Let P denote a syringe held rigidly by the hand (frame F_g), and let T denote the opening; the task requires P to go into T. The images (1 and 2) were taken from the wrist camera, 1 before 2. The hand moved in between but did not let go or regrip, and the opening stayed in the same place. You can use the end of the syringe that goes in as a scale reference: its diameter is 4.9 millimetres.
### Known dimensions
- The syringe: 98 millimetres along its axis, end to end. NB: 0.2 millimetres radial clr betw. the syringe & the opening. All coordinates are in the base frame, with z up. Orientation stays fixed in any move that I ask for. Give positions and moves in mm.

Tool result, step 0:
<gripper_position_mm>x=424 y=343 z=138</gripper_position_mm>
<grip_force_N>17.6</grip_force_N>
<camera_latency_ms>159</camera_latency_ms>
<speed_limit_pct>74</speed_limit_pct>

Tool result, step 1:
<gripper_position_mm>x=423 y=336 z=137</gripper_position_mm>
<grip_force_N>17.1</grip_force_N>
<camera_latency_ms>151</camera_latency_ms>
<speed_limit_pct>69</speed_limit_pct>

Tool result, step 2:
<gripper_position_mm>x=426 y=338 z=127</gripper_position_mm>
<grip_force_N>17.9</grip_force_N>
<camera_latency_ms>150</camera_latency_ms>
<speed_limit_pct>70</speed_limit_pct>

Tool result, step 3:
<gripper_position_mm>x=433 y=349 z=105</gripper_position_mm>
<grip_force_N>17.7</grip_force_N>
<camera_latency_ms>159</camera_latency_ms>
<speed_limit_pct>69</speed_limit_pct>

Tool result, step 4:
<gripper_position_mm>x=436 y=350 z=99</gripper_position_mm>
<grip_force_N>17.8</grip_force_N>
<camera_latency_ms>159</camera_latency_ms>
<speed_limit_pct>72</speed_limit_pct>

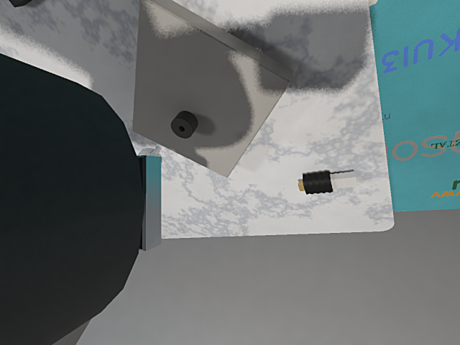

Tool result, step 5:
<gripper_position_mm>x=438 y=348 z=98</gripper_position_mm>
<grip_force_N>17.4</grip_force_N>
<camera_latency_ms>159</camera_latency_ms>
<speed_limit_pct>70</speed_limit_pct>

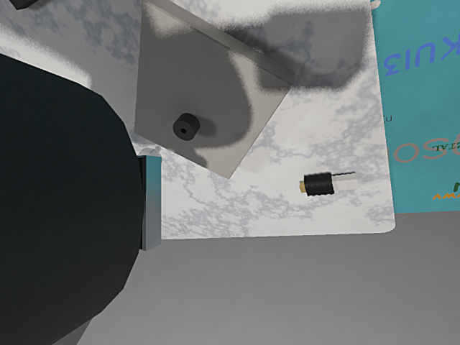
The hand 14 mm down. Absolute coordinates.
x=438 y=348 z=84

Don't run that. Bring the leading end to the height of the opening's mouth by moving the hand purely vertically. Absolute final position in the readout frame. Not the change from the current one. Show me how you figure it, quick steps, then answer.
Now at x=438 y=348 z=98
Move by x=0 y=0 z=-27
x: 438 + 0 = 438
y: 348 + 0 = 348
z: 98 - 27 = 71
Answer: x=438 y=348 z=71

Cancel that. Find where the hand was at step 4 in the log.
x=436 y=350 z=99
